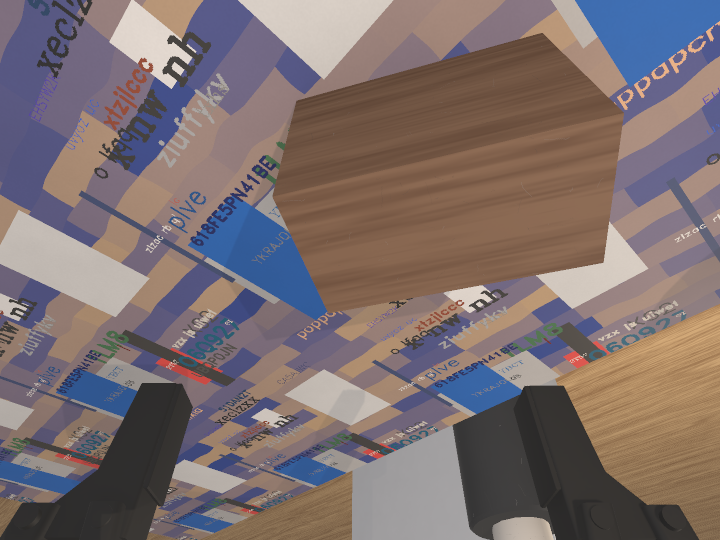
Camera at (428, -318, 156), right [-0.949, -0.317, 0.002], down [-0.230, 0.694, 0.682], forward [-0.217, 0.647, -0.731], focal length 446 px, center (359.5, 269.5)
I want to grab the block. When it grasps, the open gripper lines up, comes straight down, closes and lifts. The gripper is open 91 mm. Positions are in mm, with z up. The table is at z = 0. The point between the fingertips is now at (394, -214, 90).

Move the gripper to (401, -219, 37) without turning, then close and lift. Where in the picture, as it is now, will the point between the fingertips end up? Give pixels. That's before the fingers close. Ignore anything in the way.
(341, 253)

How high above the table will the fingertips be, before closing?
37 mm

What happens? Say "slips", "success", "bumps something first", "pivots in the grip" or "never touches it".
slips
